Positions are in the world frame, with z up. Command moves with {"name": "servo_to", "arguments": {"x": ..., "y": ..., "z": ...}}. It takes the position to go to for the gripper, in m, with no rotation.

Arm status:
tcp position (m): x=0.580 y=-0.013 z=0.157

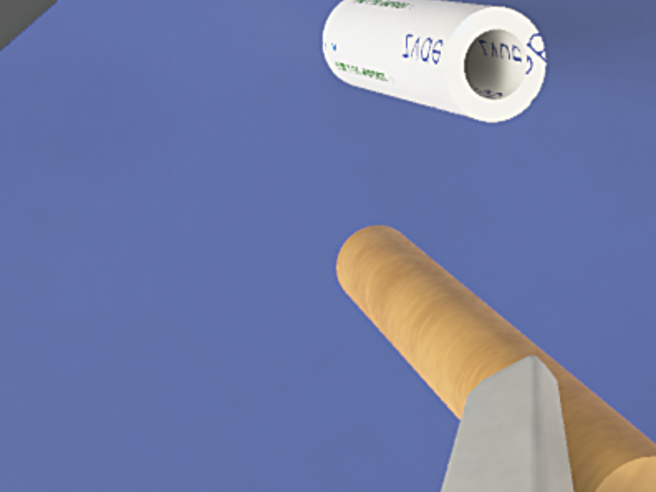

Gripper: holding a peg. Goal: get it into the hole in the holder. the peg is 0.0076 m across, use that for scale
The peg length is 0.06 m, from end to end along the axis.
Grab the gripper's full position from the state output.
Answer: x=0.580 y=-0.013 z=0.157
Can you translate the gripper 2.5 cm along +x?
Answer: {"name": "servo_to", "arguments": {"x": 0.605, "y": -0.013, "z": 0.157}}
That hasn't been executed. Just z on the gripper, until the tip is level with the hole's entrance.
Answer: {"name": "servo_to", "arguments": {"x": 0.580, "y": -0.013, "z": 0.141}}
